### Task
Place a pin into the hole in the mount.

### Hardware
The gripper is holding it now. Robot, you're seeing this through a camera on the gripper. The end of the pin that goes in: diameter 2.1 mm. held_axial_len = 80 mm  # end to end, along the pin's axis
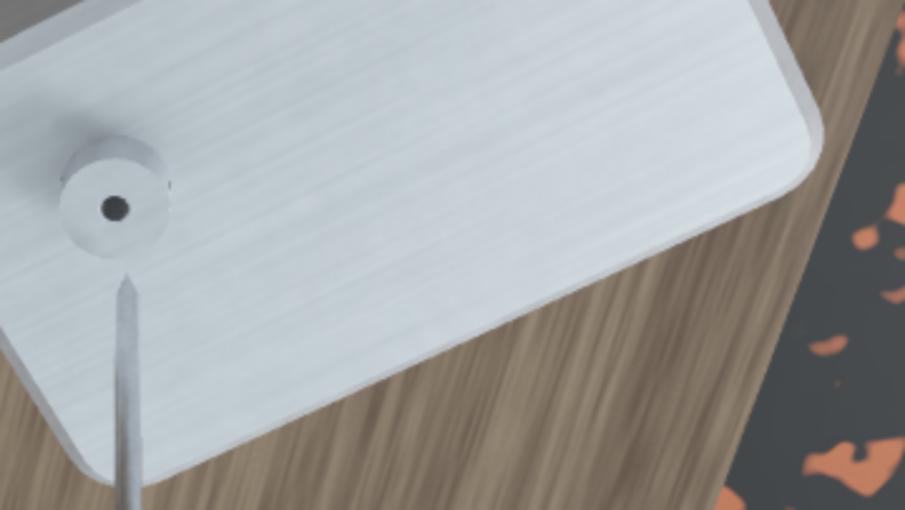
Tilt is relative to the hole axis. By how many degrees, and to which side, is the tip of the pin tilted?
2° to the left

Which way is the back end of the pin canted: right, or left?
It's canted right.

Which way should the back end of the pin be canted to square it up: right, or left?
It should be canted left.

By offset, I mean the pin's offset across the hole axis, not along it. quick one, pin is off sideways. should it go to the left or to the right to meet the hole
to the left

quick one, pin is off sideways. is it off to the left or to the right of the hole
to the right

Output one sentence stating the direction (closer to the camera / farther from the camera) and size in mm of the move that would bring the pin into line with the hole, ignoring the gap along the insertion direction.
Move it 5 mm closer to the camera.

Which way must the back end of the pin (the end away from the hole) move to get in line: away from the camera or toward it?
Toward it

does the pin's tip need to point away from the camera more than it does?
yes

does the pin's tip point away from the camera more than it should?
no
